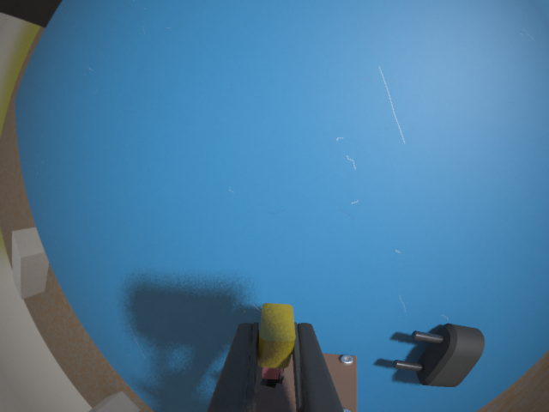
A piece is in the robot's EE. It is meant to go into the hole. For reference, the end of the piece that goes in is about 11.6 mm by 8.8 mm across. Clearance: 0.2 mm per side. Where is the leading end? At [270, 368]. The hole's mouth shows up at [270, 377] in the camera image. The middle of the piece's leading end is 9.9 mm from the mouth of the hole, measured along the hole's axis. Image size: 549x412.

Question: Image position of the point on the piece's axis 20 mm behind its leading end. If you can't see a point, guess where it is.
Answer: [274, 341]

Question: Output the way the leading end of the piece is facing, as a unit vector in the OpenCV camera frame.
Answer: [-0.09, 0.95, 0.30]

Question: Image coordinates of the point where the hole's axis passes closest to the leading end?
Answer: [271, 363]

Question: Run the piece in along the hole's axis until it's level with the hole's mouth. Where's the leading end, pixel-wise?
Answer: [269, 382]

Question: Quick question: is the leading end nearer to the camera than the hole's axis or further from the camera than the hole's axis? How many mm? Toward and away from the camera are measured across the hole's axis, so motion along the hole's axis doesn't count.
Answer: 3.1 mm nearer

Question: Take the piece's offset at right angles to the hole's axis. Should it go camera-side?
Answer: No.

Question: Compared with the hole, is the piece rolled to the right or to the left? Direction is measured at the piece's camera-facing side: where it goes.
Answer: right

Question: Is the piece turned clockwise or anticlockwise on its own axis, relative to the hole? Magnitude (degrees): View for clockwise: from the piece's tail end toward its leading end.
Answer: 16° anticlockwise

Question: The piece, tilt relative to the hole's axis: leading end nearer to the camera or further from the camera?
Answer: further

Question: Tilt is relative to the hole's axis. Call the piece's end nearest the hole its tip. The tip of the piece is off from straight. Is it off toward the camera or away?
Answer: away
